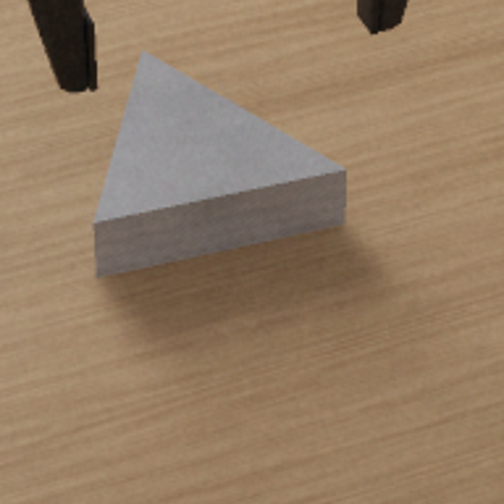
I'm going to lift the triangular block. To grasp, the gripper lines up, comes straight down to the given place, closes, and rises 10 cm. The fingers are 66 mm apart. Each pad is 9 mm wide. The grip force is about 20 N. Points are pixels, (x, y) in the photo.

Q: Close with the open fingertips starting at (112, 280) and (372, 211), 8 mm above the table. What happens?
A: The fingers miss it, and close on air.
